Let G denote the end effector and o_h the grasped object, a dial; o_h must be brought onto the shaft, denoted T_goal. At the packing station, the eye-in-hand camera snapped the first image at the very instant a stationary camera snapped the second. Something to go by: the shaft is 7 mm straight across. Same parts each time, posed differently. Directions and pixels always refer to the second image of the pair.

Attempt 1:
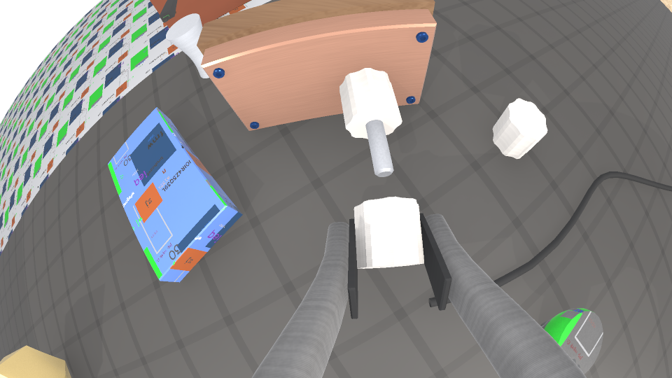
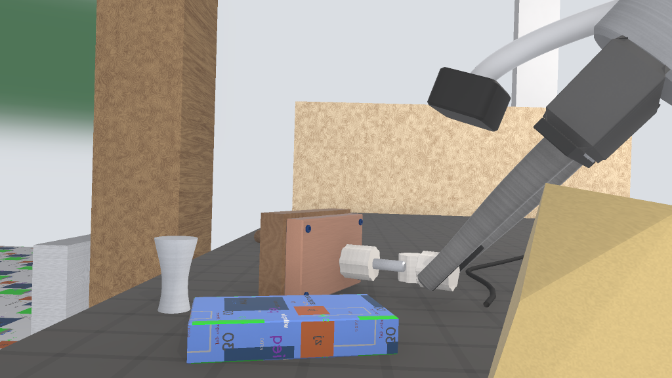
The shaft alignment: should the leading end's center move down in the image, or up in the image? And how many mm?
0 mm
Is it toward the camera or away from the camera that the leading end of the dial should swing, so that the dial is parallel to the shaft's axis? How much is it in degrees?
toward, 5°
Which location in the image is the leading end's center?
(422, 268)
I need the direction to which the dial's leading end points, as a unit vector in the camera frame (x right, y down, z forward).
[-0.86, -0.04, 0.52]

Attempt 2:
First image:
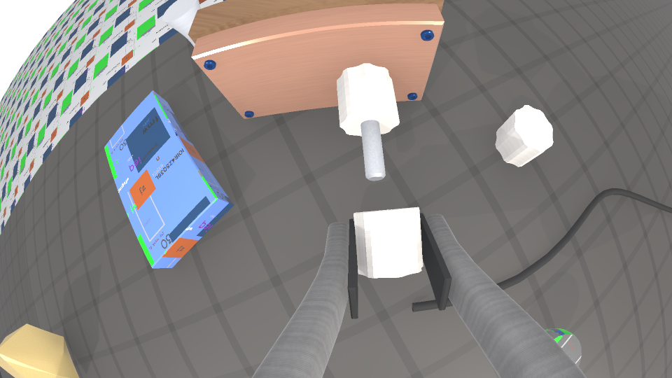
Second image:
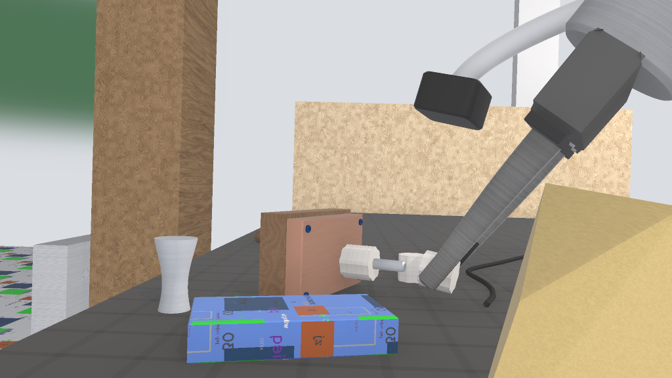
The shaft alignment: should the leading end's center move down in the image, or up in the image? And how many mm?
down, 1 mm
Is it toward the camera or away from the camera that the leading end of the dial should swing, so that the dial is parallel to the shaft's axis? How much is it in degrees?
away, 2°
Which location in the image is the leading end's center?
(423, 267)
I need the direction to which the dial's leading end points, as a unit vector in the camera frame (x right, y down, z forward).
[-0.88, -0.19, 0.43]

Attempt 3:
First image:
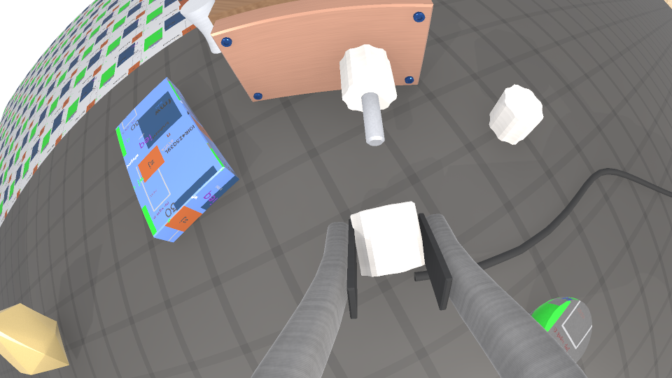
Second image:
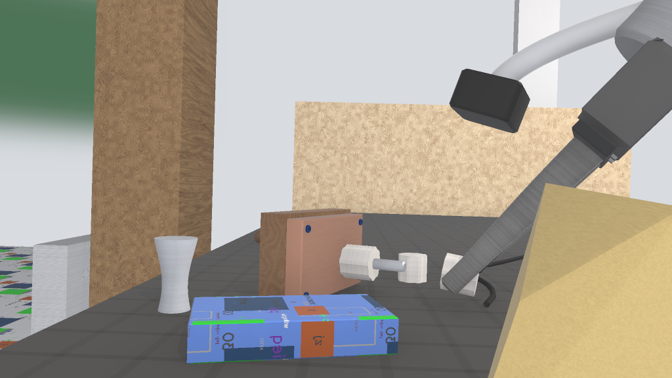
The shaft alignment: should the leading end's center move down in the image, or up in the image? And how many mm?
0 mm
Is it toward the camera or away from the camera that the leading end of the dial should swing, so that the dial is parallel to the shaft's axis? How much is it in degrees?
away, 8°
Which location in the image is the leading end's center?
(443, 270)
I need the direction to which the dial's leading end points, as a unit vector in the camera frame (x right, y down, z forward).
[-0.93, -0.17, 0.32]

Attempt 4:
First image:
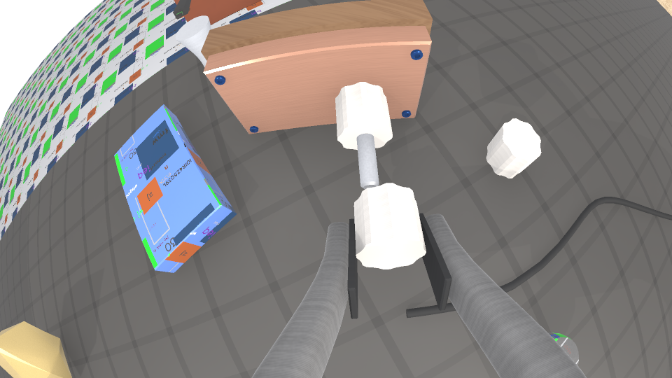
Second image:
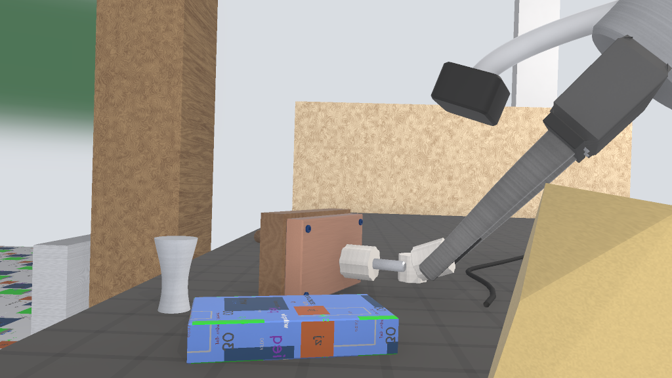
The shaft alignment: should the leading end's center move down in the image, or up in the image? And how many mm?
down, 3 mm
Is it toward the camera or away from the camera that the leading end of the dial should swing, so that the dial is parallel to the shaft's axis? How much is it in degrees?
toward, 4°
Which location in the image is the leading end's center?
(418, 263)
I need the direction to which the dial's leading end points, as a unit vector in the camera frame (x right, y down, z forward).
[-0.85, 0.33, 0.42]

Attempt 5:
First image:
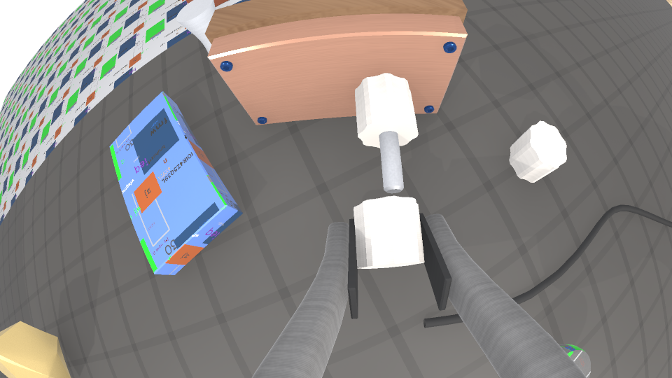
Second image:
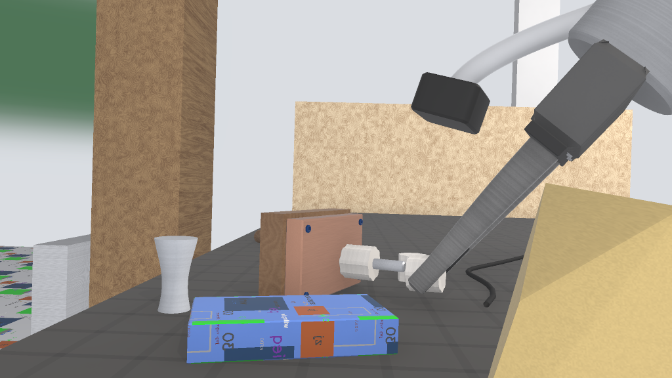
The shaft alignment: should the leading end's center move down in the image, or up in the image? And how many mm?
up, 3 mm
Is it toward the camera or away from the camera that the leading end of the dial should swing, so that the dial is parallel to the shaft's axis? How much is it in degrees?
away, 1°
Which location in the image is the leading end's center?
(409, 272)
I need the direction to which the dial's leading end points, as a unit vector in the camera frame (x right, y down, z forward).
[-0.91, 0.02, 0.42]
